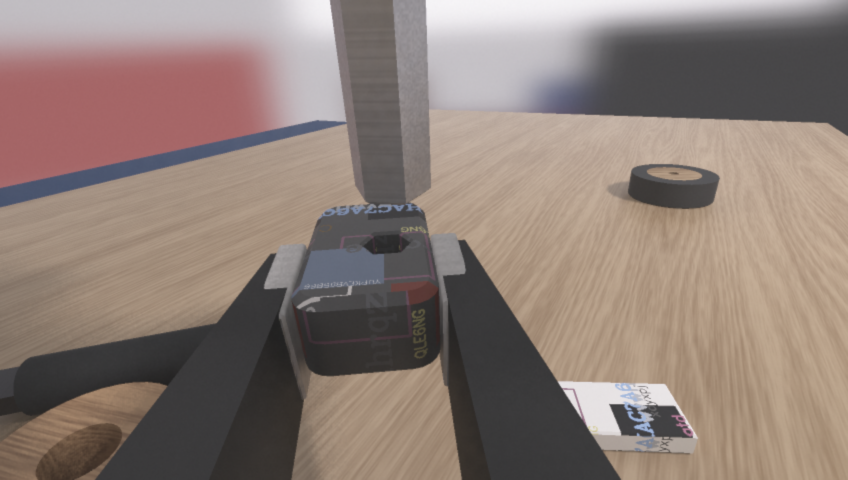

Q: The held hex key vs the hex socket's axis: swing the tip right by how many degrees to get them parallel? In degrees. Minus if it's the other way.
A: 0
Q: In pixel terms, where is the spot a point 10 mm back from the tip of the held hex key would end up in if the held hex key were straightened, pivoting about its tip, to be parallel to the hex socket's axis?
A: [386, 102]
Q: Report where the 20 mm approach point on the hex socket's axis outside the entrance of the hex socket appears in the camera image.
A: [377, 144]
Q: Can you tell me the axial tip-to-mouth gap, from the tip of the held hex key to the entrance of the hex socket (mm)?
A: 22 mm
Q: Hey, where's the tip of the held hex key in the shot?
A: [393, 190]
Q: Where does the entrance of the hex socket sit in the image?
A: [386, 241]
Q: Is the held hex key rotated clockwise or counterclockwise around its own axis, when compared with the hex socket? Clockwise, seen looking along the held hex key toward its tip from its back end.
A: clockwise
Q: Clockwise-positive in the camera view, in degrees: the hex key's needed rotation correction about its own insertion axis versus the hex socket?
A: -12°
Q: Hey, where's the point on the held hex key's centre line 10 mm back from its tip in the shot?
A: [385, 104]
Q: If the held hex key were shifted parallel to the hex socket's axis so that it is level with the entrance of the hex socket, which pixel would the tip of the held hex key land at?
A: [404, 334]
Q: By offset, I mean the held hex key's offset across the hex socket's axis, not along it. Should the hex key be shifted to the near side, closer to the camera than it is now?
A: No
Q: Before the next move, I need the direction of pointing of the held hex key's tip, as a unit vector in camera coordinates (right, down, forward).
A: [0.03, 0.83, 0.55]
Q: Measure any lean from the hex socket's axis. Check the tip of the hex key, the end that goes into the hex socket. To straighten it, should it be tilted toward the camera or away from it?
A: Toward the camera
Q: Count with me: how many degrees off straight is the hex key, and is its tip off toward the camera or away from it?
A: 6 degrees, away from the camera.
